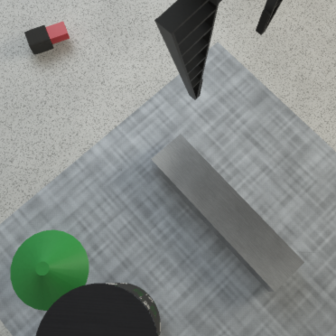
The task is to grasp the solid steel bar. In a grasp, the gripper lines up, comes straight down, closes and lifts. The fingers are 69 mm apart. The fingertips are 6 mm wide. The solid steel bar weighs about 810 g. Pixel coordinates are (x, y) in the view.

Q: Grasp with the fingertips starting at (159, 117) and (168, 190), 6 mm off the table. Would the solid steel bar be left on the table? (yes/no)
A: yes
